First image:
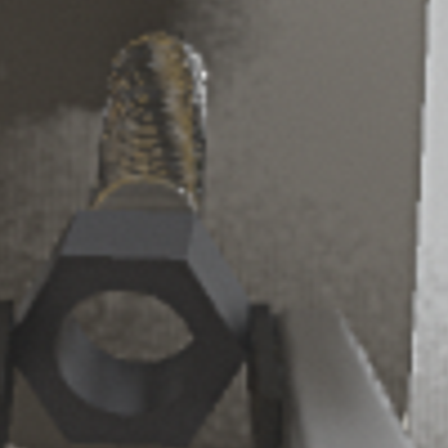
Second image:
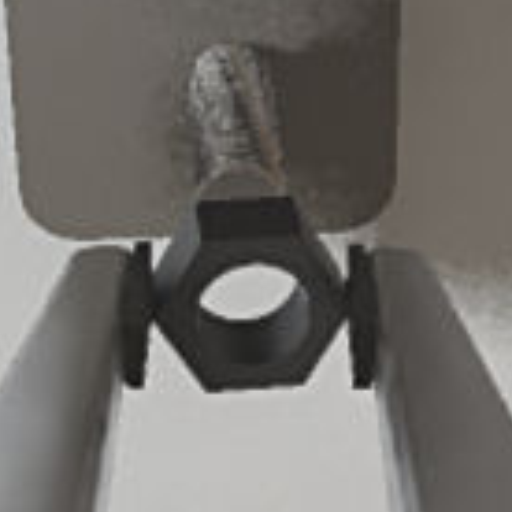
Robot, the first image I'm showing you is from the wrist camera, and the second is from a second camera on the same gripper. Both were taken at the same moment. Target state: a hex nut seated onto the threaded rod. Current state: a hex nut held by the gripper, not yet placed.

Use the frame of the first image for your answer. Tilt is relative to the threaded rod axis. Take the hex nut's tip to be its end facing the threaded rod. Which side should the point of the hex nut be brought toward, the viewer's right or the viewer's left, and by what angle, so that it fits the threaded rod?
The viewer's left, 4°

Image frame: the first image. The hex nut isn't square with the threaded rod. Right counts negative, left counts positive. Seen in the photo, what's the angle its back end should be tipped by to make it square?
-4°

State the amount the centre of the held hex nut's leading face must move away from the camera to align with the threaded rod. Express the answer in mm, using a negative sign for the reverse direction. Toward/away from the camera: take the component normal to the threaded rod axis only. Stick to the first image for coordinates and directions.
0

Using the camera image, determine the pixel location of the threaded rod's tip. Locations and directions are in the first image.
[144, 229]

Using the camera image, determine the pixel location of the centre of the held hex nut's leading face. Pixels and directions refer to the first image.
[138, 302]

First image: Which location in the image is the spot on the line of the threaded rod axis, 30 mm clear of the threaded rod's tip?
[128, 405]

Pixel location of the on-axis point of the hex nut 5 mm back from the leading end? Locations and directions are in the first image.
[130, 331]

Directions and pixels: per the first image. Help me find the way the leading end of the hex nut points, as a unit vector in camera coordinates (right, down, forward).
[0.10, -0.41, 0.91]

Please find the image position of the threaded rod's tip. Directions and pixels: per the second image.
[239, 208]

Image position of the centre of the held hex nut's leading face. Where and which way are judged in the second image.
[243, 272]

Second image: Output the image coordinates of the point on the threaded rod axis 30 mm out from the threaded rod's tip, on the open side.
[250, 359]

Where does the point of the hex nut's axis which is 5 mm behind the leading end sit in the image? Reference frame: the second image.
[249, 297]

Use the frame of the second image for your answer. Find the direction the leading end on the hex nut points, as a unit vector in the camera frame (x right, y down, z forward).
[-0.13, -0.43, 0.89]

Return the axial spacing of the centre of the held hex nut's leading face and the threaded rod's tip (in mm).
14 mm

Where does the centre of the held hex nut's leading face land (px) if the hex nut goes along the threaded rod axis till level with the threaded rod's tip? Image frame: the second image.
[239, 208]

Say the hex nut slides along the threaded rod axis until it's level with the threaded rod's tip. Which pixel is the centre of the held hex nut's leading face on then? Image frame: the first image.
[145, 228]
